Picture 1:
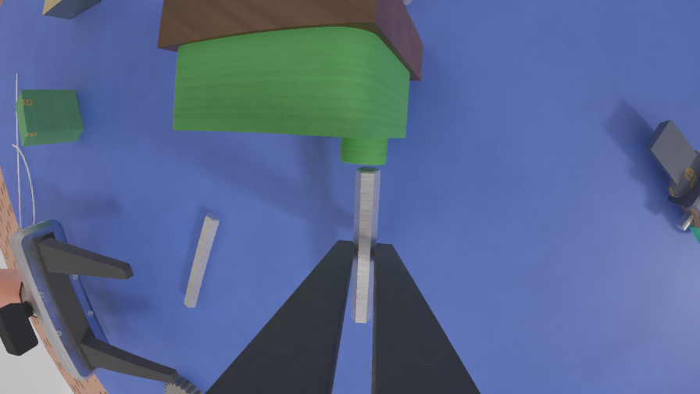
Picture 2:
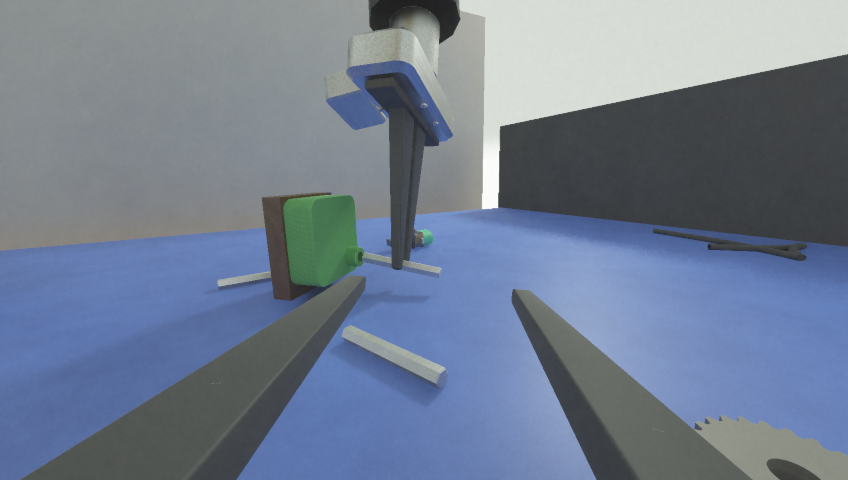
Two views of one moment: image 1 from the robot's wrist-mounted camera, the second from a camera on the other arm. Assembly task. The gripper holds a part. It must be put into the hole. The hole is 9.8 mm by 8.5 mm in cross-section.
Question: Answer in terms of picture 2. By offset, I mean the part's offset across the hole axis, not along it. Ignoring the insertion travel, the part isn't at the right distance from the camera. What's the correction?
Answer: Bring it closer to the camera.
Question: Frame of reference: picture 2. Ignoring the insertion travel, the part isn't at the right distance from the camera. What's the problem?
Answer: It's too far from the camera.
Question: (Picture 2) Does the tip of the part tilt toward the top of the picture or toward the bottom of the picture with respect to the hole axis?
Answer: Up
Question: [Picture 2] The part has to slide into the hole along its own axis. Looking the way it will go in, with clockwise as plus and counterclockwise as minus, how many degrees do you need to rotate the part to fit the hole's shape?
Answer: -15°
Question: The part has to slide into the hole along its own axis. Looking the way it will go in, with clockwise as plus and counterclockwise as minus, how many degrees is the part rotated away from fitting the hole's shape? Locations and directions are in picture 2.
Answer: +15°
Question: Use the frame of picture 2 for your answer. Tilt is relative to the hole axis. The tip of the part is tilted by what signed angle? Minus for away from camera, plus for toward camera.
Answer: +2°
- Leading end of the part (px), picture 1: [368, 169]
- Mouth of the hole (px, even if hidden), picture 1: [362, 162]
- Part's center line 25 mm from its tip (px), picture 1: [365, 232]
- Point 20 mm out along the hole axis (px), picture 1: [358, 216]
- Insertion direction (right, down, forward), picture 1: [0.06, -0.98, -0.20]
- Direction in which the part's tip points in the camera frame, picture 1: [0.02, -0.94, -0.33]
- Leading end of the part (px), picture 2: [363, 257]
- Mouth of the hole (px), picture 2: [360, 256]
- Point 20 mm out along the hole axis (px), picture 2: [382, 258]
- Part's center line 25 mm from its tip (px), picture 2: [391, 262]
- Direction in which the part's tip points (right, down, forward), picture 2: [-0.95, -0.17, 0.27]
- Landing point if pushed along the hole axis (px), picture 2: [361, 256]
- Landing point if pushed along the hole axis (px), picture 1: [368, 162]
